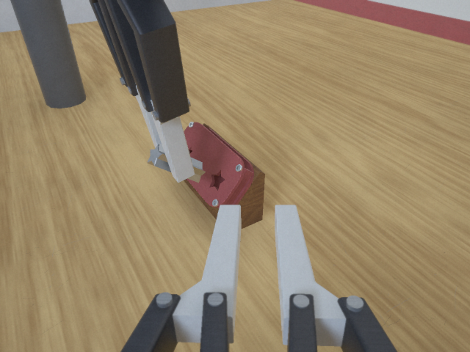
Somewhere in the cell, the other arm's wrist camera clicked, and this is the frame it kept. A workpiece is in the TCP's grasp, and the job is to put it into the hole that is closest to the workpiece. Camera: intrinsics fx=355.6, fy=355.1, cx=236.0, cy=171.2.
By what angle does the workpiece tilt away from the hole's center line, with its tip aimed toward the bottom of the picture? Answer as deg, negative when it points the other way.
0
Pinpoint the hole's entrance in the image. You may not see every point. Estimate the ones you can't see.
(216, 180)
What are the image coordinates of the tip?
(198, 173)
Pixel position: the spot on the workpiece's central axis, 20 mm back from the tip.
(176, 163)
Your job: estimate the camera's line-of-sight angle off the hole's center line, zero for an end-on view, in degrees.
48°
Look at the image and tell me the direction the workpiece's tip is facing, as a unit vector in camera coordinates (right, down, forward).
[0.65, 0.30, 0.70]
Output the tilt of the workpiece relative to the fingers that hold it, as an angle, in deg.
40°
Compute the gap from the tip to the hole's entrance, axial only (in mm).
17.8 mm
